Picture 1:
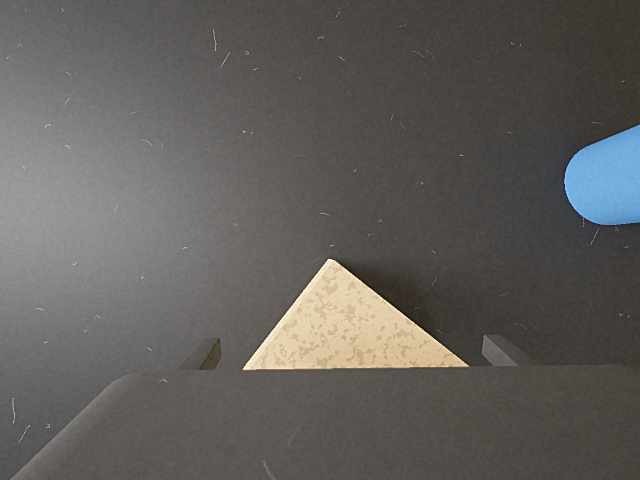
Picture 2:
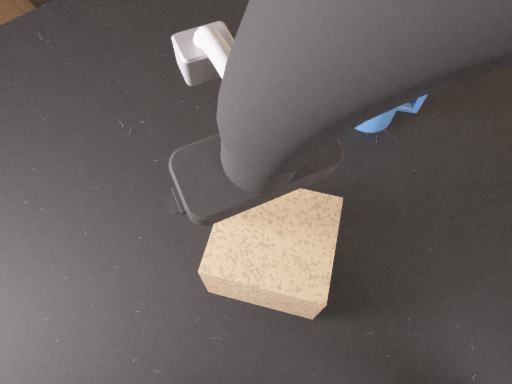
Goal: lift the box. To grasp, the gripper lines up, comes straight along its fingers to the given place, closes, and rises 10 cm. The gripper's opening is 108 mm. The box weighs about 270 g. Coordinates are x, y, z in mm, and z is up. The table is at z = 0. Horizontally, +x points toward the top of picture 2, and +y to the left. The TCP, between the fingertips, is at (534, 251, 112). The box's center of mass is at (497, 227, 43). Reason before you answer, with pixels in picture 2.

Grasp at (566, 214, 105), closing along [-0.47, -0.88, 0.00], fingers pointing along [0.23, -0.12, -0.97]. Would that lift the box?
Open fingertips: (238, 140) and (336, 183)
Their height above the table: 105 mm
Way in: clear.
Between the pads: nothing. They close 68 mm to the side of it.
Answer: No
